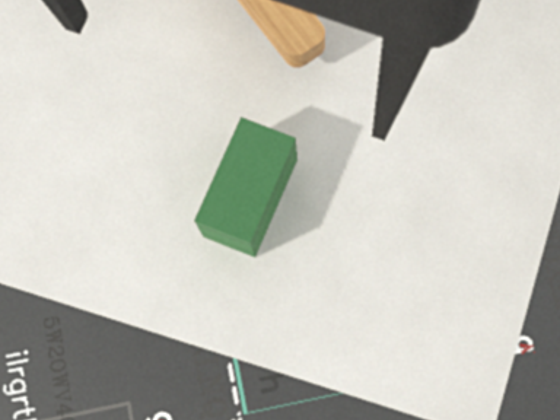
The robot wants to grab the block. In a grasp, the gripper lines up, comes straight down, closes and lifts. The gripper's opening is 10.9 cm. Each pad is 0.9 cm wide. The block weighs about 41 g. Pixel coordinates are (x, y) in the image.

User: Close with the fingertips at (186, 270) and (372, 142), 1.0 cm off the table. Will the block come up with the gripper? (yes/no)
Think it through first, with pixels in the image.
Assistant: Way in: clear.
The fingers overlap it by 2.1 cm from their tips.
They meet a corner or a slope.
That's too steep for friction to hold.
Answer: no
